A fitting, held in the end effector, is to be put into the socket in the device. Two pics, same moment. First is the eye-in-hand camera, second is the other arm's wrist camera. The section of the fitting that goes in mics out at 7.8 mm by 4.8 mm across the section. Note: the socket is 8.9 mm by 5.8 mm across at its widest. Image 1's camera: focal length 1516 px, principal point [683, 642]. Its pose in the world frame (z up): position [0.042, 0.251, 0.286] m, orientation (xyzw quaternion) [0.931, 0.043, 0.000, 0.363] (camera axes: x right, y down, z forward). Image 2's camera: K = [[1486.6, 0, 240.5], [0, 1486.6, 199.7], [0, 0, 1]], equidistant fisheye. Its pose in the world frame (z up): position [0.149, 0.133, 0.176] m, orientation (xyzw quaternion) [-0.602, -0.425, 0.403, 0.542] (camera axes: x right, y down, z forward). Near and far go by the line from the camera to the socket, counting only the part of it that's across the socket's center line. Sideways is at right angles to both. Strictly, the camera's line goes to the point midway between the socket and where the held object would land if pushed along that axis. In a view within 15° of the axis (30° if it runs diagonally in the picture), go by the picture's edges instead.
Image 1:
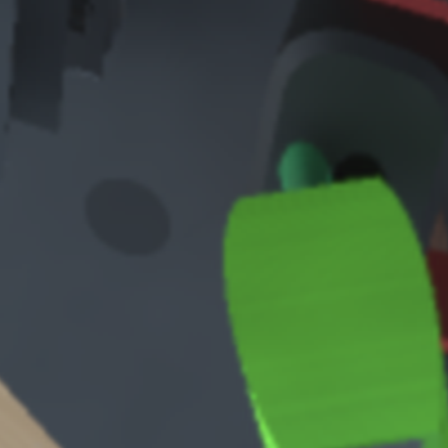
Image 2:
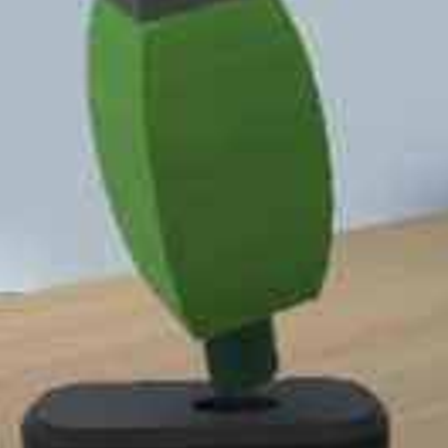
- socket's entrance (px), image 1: [356, 194]
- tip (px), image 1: [305, 172]
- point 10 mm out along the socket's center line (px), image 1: [344, 243]
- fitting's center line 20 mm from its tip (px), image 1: [334, 313]
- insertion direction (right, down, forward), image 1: [-0.04, -0.69, 0.72]
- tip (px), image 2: [245, 378]
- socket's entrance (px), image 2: [235, 403]
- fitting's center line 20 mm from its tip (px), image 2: [217, 207]
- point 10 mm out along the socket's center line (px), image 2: [234, 307]
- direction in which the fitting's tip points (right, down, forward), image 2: [0.13, 0.89, 0.44]
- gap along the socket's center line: 1.1 mm
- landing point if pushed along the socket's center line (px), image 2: [245, 388]
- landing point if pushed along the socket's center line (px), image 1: [306, 167]

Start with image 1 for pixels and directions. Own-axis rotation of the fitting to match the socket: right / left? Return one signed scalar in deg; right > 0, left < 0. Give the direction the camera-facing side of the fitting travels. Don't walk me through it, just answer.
21.3

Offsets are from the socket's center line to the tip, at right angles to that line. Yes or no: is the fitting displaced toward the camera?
Yes

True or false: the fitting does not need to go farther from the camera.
False

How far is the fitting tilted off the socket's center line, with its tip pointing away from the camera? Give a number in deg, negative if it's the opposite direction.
-7.5

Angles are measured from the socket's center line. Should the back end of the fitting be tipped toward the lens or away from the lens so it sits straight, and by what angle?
Toward the lens, 7.5°

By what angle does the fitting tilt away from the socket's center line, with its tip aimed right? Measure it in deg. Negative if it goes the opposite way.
-16.9

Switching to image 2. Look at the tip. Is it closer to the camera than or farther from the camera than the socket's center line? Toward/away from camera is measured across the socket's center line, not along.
farther

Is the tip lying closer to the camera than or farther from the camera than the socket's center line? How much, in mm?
5.3 mm farther
